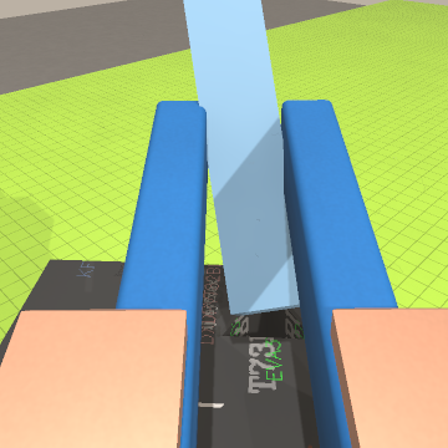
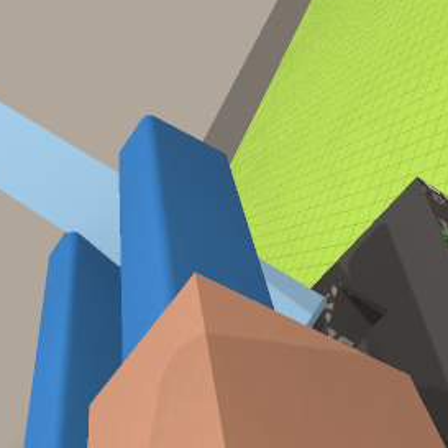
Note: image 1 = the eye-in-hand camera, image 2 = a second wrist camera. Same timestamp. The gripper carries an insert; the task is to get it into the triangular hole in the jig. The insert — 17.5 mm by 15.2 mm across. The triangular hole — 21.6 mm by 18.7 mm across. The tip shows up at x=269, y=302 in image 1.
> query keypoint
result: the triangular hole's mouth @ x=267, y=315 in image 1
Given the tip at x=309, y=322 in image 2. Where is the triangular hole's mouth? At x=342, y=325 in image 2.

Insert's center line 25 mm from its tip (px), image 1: x=252, y=194
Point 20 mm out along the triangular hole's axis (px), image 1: x=268, y=241
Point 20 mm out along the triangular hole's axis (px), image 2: x=255, y=268
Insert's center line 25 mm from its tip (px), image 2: x=191, y=249
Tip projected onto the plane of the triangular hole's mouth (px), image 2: x=346, y=346
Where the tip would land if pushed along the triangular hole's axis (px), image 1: x=268, y=334

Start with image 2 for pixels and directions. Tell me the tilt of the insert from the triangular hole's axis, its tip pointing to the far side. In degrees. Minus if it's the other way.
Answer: -15

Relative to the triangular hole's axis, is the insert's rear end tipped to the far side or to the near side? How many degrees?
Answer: 15° to the far side

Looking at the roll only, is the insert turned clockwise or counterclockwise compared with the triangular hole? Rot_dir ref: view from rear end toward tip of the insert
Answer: Counterclockwise

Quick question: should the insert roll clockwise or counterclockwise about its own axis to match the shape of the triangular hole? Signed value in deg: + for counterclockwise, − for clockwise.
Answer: -3

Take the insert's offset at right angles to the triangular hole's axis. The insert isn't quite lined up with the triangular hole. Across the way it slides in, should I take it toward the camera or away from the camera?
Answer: away
